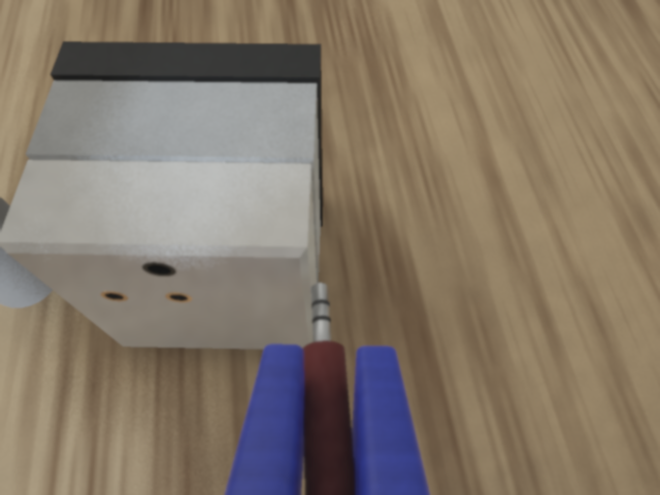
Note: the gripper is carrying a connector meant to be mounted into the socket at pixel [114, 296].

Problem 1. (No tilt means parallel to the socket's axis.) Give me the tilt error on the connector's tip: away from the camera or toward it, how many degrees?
Away from the camera, 11.0°
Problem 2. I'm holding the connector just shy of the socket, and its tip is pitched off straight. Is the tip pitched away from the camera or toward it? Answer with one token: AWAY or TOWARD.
AWAY
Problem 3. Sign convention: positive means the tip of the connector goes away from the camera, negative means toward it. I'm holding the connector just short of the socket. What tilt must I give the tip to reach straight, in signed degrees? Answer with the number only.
-11.0
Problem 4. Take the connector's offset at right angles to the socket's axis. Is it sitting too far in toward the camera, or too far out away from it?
Too far in toward the camera
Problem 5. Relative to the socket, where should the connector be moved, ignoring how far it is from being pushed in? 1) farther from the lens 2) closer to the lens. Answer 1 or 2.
1
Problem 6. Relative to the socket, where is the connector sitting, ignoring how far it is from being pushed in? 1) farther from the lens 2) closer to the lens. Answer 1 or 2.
2
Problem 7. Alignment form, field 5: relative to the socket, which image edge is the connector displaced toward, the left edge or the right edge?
Right edge
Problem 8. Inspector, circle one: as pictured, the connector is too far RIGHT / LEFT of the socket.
Right
